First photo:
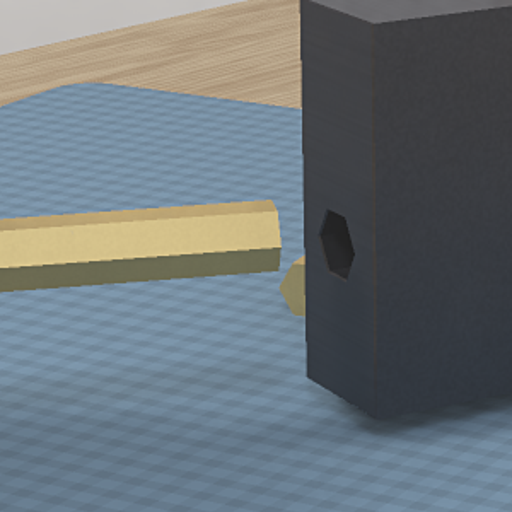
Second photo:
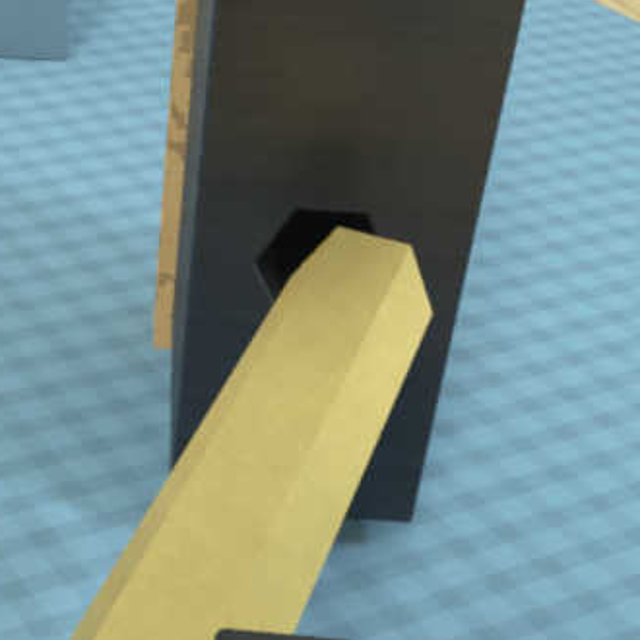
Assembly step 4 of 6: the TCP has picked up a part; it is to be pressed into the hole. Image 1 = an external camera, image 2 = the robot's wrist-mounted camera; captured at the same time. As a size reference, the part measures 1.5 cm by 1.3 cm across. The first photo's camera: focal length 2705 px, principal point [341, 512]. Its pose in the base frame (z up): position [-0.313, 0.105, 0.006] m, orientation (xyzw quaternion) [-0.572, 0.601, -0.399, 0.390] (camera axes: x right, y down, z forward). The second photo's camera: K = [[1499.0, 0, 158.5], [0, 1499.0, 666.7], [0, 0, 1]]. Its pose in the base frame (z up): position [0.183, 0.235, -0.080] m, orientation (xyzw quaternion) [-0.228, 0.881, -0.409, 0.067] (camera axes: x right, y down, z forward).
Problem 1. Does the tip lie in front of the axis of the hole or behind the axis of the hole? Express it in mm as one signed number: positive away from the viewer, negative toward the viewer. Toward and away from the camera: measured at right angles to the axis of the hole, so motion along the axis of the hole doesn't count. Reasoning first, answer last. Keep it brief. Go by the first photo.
The first photo: tip at [275, 235], hole at [336, 245]
The second photo: tip at [361, 294], hole at [323, 269]
Let g be the gap along the axis, d the offset away from the first photo's camera, and s the offset downward in the first photo
s ≈ -4.1 mm
In the first photo it looks 12.0 mm out along the axis: 0.89 g + 0.46 d = 12.0
In the second photo it looks 3.4 mm across the axis (right is positive): -1.0 d + 0.04 s = 3.4
Solving: g = 15.3 mm, d = -3.6 mm
Answer: -3.6
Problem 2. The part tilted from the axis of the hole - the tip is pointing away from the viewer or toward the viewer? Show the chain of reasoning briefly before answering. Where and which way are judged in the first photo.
If it were straight, the part would be seen about 64° from end-on
It's seen about 81° from end-on
Its tail end leans 81 - 64 = 17° away from the viewer, so its tip points toward the viewer
Answer: Toward
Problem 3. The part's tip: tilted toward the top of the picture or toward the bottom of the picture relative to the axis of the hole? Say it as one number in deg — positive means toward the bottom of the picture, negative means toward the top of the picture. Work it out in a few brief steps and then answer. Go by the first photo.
Tip at [275, 235]
50 mm back along its center line: [31, 253]
If it were straight, that would be at [50, 272]
The difference has a component of 22.5 px toward the top of the picture
At about 5.03 px/mm, that's 22.5 / 5.03 = 4.5 mm
Its tail end leans asin(4.5 / 50) = 5° that way, so its tip points toward the bottom of the picture
Answer: +5
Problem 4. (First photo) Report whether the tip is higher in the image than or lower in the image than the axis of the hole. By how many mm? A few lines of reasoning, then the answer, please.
Tip at [275, 235], hole at [336, 245]
Gap along the axis ≈ 15.4 mm
Pushed straight in, it lands at [340, 224]
Its miss has a component of 19.6 px toward the top of the picture
Scale that way ≈ 4.81 px/mm
Offset = 19.6 / 4.81 = 4.1 mm
Answer: Higher, 4.1 mm
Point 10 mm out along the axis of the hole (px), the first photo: [294, 252]
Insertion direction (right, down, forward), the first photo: [0.88, -0.19, 0.44]
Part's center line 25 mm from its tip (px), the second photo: [298, 415]
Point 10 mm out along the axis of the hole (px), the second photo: [329, 312]
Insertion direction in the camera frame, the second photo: [0.01, -0.66, 0.75]
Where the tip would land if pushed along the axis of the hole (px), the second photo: [348, 228]
